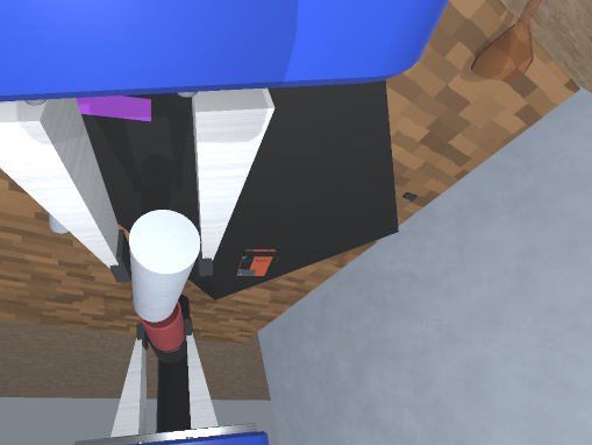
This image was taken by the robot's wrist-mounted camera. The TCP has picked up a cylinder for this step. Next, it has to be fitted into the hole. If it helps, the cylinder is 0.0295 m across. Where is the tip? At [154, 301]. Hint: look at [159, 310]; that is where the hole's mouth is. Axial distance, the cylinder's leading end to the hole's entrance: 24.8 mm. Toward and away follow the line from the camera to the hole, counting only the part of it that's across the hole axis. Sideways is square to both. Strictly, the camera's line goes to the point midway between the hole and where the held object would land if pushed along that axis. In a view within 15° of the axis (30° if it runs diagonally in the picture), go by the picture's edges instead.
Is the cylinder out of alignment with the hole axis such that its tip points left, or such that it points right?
Left
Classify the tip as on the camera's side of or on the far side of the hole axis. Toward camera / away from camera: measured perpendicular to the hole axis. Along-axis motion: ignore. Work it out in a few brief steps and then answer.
Tip at [154, 301], hole at [159, 310]
Gap along the axis ≈ 24.8 mm
Pushed straight in, it lands at [159, 316]
Its miss has a component of 6.1 px towards the camera
Scale that way ≈ 1.14 px/mm
Offset = 6.1 / 1.14 = 5.4 mm
=> Camera's side
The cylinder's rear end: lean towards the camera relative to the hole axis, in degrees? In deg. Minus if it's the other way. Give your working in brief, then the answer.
Tip at [154, 301]
50 mm back along its center line: [158, 278]
If it were straight, that would be at [140, 260]
The difference has a component of 20.3 px towards the camera
At about 1.44 px/mm, that's 20.3 / 1.44 = 14.1 mm
Its rear end leans asin(14.1 / 50) = 16° that way, so its tip points away from the camera
=> 16
